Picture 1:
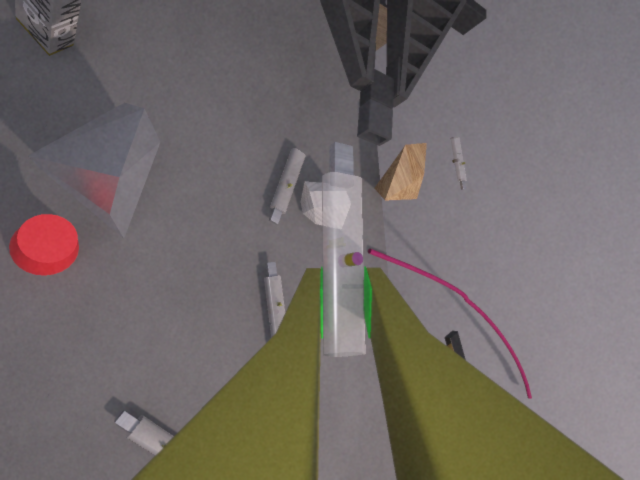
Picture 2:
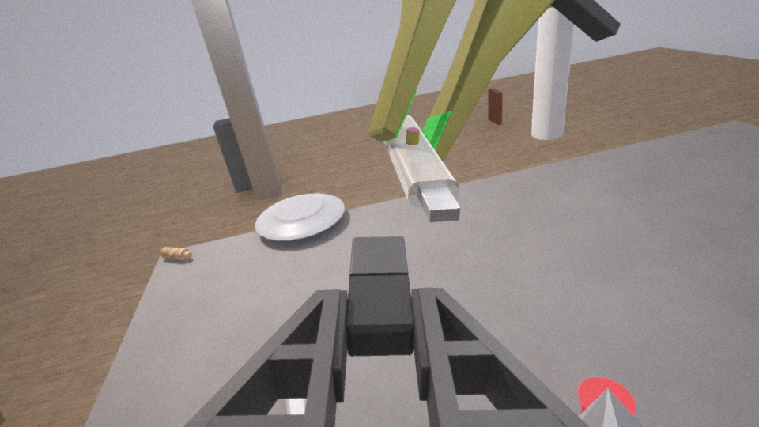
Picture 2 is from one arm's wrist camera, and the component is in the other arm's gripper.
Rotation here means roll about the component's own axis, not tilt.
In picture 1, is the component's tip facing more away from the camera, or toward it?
Away

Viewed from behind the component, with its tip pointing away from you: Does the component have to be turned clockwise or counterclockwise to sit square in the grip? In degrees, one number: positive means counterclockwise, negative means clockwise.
+31

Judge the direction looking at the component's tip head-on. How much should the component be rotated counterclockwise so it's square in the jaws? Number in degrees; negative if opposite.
-31

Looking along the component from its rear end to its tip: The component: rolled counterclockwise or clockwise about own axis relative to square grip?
Clockwise

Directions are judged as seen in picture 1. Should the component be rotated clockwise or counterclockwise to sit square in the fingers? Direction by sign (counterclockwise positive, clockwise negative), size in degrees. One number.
+31
